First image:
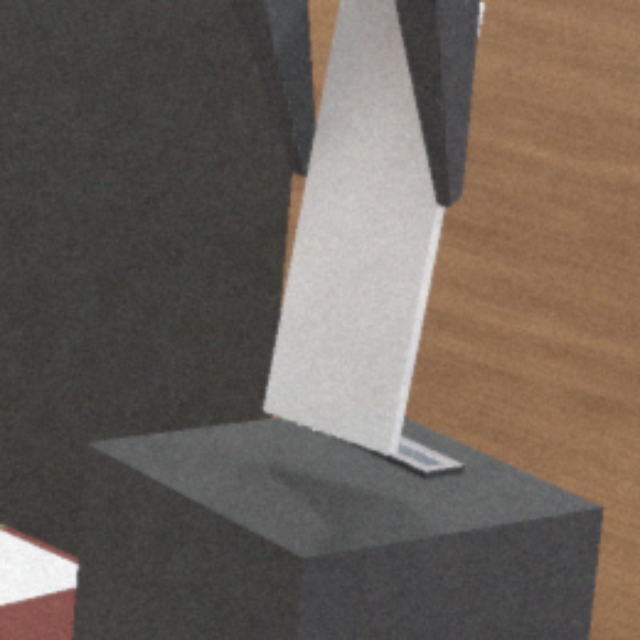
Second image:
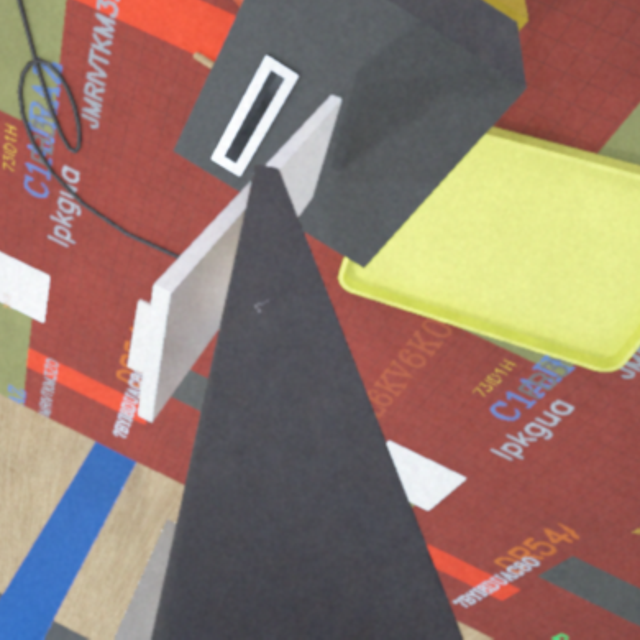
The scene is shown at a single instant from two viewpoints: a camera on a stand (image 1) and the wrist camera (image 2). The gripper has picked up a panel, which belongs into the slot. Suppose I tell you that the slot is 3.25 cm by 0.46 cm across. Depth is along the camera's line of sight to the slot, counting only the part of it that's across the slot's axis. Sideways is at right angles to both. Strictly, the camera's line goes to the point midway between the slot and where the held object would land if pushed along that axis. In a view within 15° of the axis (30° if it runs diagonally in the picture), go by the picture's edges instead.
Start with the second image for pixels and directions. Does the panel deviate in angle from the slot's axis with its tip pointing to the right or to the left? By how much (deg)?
7 degrees right
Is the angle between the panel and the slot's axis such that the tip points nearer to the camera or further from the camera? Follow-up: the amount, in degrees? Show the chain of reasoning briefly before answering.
Tip at (321, 148)
50 mm back along its center line: (248, 240)
If it were straight, that would be at (270, 257)
The difference has a component of 2.1 px nearer to the camera
At about 3.68 px/mm, that's 2.1 / 3.68 = 0.6 mm
Its rear end leans asin(0.6 / 50) = 1° that way, so its tip points further from the camera
Answer: 1 degree further
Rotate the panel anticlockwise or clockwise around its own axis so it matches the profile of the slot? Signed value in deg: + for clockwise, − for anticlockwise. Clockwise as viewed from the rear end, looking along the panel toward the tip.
+16
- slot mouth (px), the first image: (386, 441)
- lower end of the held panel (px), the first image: (329, 432)
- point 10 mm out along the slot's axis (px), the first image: (391, 393)
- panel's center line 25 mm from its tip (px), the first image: (352, 308)
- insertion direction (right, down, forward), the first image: [-0.10, 0.97, 0.21]
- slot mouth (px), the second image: (252, 120)
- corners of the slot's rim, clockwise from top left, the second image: (270, 69), (285, 78), (235, 165), (222, 156)
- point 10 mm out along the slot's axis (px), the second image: (241, 135)
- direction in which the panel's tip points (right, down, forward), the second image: [0.40, -0.49, 0.78]
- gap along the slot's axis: 6.3 mm
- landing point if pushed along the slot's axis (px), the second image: (326, 138)
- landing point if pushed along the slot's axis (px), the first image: (326, 464)
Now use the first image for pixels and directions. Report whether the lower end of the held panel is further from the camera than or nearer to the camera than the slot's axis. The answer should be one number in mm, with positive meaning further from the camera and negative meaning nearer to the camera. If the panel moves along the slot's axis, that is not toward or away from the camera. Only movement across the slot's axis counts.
-18.8
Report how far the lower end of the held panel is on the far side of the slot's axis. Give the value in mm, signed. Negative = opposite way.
-18.8
